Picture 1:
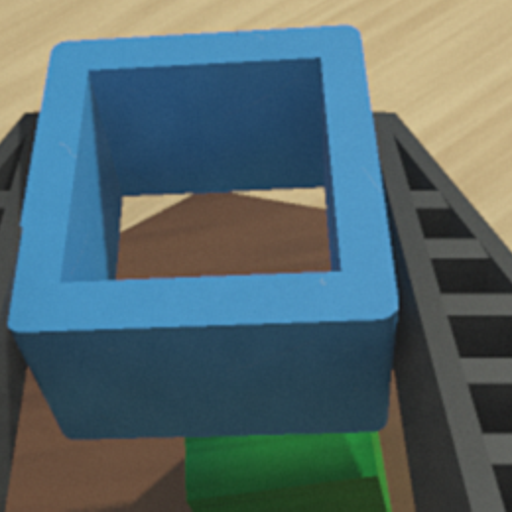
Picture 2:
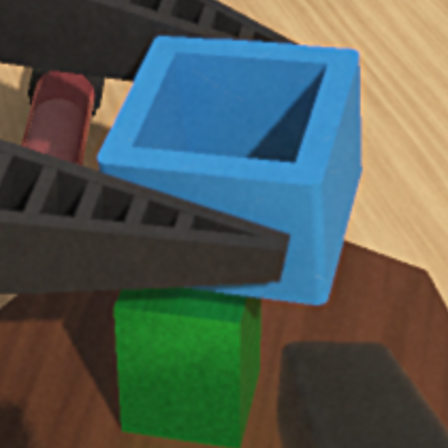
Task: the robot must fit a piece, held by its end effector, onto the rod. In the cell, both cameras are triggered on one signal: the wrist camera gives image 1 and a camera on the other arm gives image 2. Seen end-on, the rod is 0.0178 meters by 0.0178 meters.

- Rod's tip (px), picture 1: (272, 392)
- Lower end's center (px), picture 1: (222, 285)
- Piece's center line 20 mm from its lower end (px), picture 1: (202, 165)
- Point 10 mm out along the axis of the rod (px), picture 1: (253, 343)
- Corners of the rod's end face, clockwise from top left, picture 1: (181, 323), (348, 297), (378, 475), (185, 500)
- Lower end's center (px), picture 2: (242, 221)
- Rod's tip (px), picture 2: (189, 276)
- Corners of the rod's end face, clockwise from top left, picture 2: (143, 233), (261, 247), (239, 323), (114, 307)
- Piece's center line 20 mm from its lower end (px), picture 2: (232, 108)
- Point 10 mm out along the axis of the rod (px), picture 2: (188, 219)
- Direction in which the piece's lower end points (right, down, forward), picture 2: [0.14, 0.79, 0.60]
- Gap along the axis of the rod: 9 mm
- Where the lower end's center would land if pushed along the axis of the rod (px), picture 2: (242, 270)
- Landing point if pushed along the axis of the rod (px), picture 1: (240, 329)

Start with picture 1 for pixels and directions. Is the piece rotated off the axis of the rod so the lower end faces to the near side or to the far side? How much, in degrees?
Far side, 4°

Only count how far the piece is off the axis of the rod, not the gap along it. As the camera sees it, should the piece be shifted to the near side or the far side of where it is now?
the near side

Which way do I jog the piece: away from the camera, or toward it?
toward

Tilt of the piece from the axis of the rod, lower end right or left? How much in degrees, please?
Left, 6°

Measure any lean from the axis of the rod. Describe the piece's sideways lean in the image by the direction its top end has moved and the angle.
Right, 6°

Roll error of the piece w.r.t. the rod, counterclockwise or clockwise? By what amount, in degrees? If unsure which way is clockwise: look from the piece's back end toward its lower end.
Clockwise, 3°

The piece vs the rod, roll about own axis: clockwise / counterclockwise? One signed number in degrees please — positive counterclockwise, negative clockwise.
-3

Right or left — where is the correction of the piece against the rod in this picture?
Right

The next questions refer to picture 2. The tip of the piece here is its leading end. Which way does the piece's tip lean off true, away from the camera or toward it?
Away

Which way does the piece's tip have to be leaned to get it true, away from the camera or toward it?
Toward
